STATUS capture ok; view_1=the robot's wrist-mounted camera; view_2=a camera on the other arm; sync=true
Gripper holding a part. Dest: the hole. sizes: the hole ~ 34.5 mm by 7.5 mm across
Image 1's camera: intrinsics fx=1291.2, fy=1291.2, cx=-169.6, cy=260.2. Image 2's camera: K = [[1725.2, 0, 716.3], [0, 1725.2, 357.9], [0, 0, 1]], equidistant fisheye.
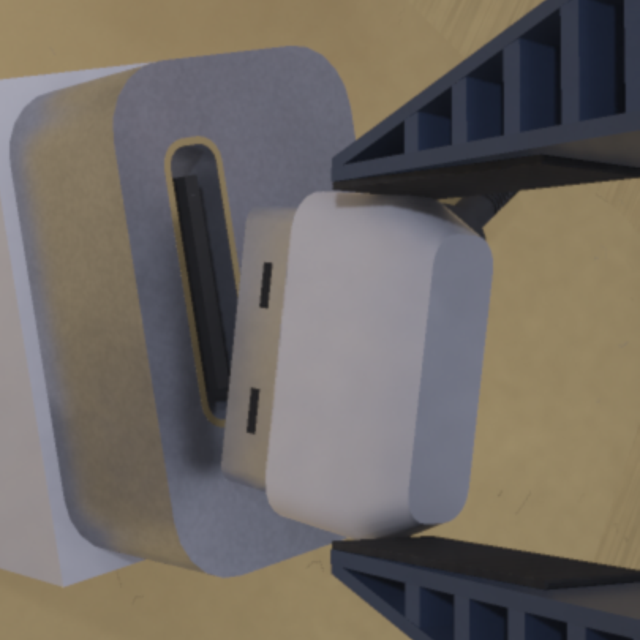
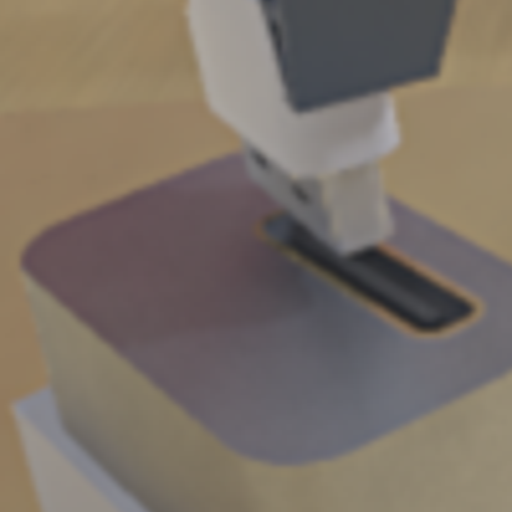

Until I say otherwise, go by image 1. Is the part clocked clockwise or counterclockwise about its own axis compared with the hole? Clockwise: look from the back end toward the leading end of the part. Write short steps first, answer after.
Across its leading end, its midline runs from (238, 481) to (266, 205)
Matched to the hole, that would run from (259, 477) to (244, 206)
So it's rolled about 12° clockwise
=> clockwise

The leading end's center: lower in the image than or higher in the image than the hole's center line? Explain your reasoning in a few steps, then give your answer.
Leading end at (252, 343), hole at (211, 281)
Gap along the axis ≈ 5.1 mm
Pushed straight in, it lands at (222, 343)
Its miss has a component of 62.2 px down in the image
Scale that way ≈ 8.01 px/mm
Offset = 62.2 / 8.01 = 7.8 mm
=> lower

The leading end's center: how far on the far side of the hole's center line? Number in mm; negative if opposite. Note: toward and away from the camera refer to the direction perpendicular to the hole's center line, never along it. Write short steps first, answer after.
Image 1: leading end at (252, 343), hole at (211, 281)
Image 2: leading end at (316, 202), hole at (362, 266)
Let g be the gap along the axis, d the offset away from image 1's camera, and s the offset downward in image 1
s ≈ 7.8 mm
In image 1 it looks 4.3 mm out along the axis: 0.67 g + 0.74 d - 0.03 s = 4.3
In image 2 it looks 7.7 mm out along the axis: 0.87 g - 0.18 d + 0.45 s = 7.7
Solving: g = 5.1 mm, d = 1.5 mm
=> 1.5

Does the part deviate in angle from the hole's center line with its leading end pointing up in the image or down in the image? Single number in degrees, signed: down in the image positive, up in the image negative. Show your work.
Leading end at (252, 343)
20 mm back along its center line: (393, 369)
If it were straight, that would be at (387, 345)
The difference has a component of 24.3 px down in the image
At about 9.3 px/mm, that's 24.3 / 9.3 = 2.6 mm
Its back end leans asin(2.6 / 20) = 7° that way, so its leading end points up in the image
=> -7

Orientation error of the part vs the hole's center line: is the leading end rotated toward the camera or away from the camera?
toward

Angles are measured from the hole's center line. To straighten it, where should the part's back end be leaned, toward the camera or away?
It should be leaned toward the camera.
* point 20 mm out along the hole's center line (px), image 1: (338, 275)
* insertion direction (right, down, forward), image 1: [-0.44, 0.05, 0.90]
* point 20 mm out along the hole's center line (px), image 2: (341, 98)
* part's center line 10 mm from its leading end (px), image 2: (297, 118)
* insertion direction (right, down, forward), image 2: [0.01, 0.84, 0.55]
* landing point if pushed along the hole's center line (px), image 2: (322, 242)
